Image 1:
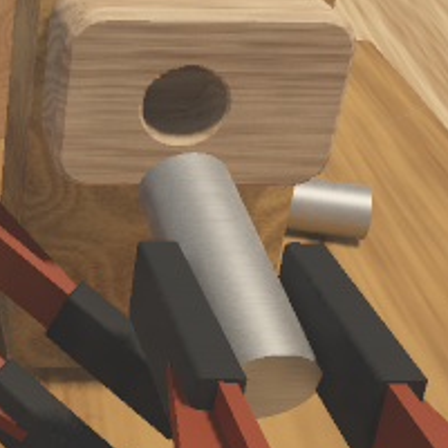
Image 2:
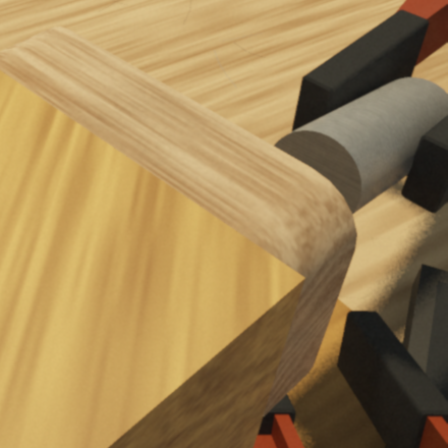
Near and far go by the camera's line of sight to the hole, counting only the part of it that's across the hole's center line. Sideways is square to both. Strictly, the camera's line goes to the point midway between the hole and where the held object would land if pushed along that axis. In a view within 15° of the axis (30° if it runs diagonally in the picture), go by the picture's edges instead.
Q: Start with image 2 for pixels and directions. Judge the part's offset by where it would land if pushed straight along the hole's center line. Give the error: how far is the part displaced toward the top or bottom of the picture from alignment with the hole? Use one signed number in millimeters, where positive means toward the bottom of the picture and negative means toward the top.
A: +8.3 mm
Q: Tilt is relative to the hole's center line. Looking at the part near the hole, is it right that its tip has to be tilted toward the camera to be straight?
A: No
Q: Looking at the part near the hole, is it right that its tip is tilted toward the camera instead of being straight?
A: Yes
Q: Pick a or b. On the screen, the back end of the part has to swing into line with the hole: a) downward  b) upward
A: b
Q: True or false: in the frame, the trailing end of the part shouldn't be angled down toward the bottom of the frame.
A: True
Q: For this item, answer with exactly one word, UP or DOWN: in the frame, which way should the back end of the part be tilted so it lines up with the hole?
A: UP
